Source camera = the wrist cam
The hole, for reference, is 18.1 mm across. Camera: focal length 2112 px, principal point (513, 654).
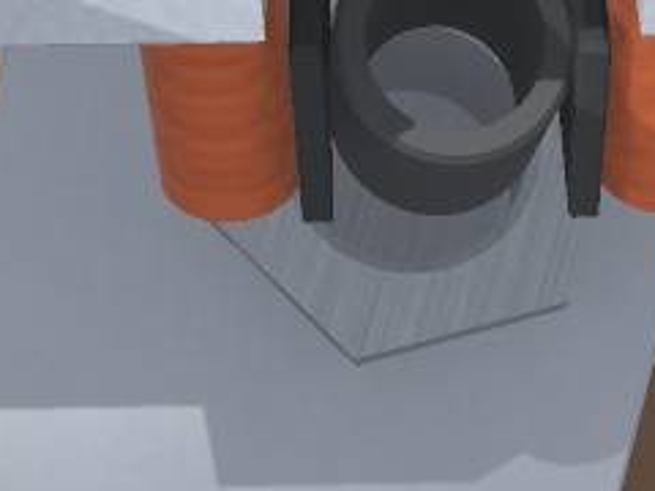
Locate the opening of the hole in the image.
(410, 140)
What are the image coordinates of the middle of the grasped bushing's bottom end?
(435, 106)
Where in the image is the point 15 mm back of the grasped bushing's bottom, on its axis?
(451, 53)
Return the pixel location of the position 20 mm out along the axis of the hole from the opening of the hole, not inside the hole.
(415, 80)
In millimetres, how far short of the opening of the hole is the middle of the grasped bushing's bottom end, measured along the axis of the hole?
Can't tell exactly from nearly end-on: probably 2 to 20 mm. A look from the side would help.
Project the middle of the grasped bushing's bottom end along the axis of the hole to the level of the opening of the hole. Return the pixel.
(432, 131)
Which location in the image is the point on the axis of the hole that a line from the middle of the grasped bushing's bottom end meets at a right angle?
(412, 116)
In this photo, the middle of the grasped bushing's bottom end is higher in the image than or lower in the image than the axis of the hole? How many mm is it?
higher, 0.7 mm
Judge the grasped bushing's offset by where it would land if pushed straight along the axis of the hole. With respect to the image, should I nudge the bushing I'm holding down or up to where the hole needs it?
down
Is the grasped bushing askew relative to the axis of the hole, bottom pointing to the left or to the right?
left
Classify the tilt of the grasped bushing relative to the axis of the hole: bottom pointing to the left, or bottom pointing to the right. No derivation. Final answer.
left
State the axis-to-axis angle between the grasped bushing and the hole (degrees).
2°
